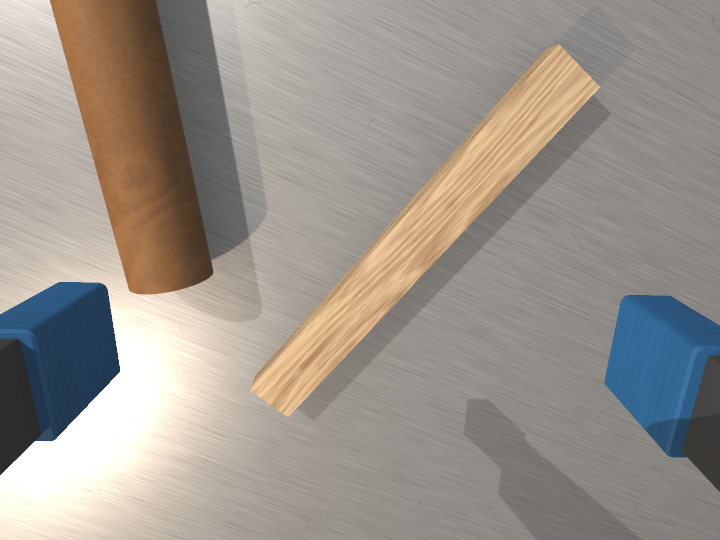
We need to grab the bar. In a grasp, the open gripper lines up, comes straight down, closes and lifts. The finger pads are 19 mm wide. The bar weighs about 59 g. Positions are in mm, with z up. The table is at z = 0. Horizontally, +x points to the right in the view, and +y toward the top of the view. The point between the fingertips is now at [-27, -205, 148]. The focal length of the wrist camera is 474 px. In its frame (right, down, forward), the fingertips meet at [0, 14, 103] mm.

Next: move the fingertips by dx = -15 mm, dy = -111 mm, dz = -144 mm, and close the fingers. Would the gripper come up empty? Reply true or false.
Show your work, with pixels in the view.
Open fingertips: [246, 395] and [432, 400]
Their height above the table: 5 mm
Way in: clear.
The fingers overlap it by 12 mm from their tips.
They meet a corner or a slope.
That's too steep for friction to hold.
Answer: true

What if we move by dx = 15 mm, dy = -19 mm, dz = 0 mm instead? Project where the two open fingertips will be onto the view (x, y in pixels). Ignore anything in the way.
[192, 406] and [662, 417]

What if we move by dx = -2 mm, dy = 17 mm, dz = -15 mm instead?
[128, 238] and [585, 248]

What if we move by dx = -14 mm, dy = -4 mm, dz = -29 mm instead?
[120, 296] and [506, 305]
